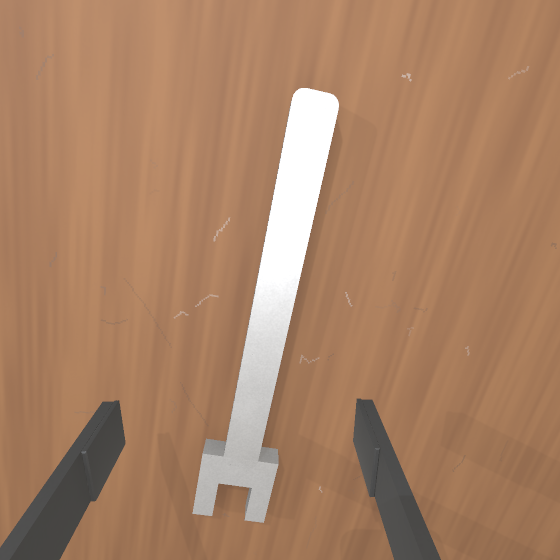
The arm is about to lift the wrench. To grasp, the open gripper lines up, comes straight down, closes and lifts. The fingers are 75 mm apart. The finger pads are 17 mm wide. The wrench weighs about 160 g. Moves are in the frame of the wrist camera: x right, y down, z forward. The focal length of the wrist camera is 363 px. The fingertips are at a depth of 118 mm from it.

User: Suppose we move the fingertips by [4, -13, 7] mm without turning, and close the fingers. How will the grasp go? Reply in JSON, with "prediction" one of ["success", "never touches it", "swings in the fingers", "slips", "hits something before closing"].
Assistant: {"prediction": "never touches it"}

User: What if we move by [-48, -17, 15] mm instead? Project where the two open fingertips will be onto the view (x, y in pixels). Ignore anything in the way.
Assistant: [8, 358] and [216, 357]

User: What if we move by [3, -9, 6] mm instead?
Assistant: [140, 388] and [359, 387]

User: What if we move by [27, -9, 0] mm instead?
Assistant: [207, 393] and [437, 392]
